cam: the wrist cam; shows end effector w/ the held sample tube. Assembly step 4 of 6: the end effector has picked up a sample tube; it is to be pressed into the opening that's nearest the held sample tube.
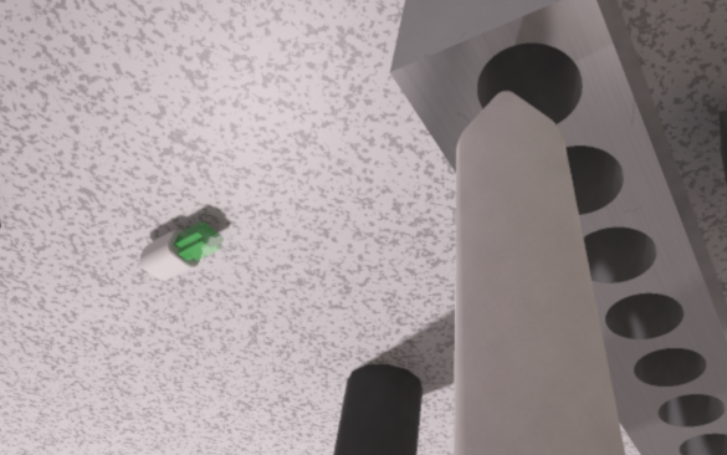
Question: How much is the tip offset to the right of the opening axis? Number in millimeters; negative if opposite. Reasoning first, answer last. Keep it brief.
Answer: Tip at (505, 102), opening at (529, 89)
Gap along the axis ≈ 4.2 mm
Pushed straight in, it lands at (505, 91)
Its miss has a component of 23.6 px to the left
Scale that way ≈ 4.45 px/mm
Offset = 23.6 / 4.45 = 5.3 mm
=> -5.3
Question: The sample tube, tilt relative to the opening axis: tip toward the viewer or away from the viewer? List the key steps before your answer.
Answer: Tip at (505, 102)
50 mm back along its center line: (520, 259)
If it were straight, that would be at (505, 273)
The difference has a component of 13.7 px toward the viewer
At about 3.88 px/mm, that's 13.7 / 3.88 = 3.5 mm
Its tail end leans asin(3.5 / 50) = 4° that way, so its tip points away from the viewer
=> Away
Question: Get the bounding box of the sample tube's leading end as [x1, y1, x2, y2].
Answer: [493, 91, 518, 112]
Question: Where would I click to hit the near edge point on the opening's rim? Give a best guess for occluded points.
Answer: (529, 42)
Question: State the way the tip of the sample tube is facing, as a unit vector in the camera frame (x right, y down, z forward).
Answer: [0.00, -0.67, 0.75]
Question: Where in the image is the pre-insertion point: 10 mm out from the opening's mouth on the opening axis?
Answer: (530, 116)
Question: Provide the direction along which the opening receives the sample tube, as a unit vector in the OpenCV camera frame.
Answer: [0.05, -0.72, 0.69]
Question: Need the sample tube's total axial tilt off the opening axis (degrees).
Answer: 5 deg
